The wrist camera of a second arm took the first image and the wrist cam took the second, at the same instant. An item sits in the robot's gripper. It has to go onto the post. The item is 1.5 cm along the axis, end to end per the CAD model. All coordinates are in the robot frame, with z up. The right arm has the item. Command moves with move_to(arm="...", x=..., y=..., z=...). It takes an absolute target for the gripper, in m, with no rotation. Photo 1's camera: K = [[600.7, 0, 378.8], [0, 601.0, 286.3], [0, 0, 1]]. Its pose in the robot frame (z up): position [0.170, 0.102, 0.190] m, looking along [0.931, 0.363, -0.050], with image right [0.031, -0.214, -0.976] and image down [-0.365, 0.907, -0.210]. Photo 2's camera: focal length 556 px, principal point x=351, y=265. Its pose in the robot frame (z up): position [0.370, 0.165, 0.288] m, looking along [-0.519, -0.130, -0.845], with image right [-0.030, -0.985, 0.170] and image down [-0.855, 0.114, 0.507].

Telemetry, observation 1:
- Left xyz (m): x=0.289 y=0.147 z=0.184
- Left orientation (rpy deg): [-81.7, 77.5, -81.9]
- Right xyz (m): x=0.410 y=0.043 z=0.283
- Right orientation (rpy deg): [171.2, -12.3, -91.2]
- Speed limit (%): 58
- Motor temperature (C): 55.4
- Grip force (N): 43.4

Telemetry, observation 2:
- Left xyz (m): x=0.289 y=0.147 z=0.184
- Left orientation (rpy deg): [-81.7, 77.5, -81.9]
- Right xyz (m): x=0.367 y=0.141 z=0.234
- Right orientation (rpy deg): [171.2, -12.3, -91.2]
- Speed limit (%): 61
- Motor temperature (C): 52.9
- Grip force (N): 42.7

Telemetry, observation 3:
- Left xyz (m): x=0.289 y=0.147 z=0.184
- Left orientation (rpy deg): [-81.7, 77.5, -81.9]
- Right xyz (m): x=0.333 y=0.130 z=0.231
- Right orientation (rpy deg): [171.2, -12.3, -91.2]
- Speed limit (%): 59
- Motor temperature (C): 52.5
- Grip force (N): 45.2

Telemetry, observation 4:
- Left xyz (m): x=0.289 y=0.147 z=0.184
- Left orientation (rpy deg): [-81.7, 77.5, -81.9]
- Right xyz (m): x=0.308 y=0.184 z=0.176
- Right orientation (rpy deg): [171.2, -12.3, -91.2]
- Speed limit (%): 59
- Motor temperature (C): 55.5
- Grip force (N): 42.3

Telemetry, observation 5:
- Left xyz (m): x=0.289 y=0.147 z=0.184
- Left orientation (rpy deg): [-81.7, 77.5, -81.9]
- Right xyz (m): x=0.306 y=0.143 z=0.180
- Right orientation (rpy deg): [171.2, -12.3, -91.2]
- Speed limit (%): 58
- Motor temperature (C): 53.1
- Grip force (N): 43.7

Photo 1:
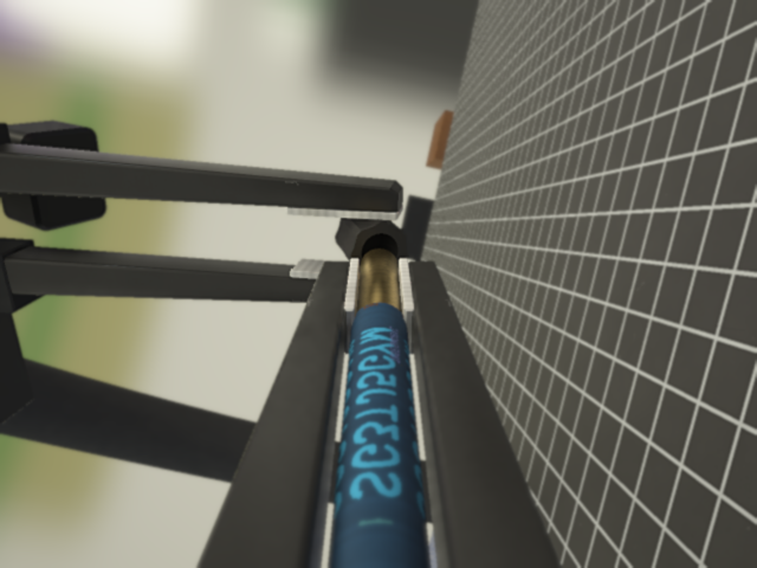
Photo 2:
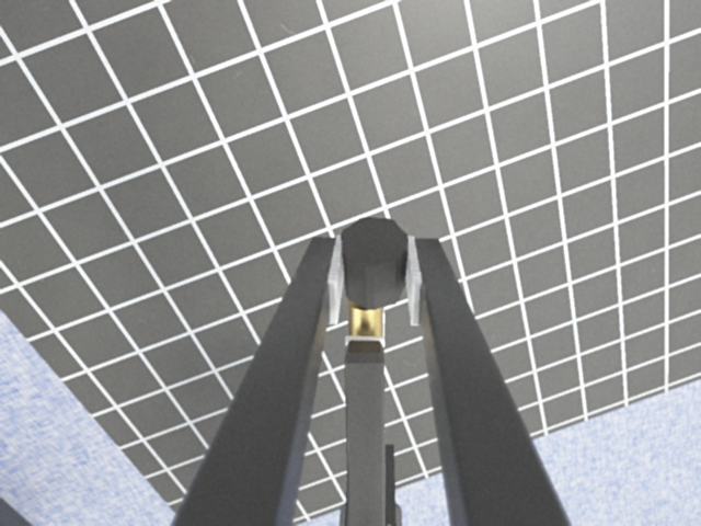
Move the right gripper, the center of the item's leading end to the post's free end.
move_to(arm="right", x=0.302, y=0.145, z=0.180)

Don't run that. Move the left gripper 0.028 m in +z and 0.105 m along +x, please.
move_to(arm="left", x=0.394, y=0.147, z=0.212)

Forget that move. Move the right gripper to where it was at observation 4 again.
move_to(arm="right", x=0.308, y=0.184, z=0.176)
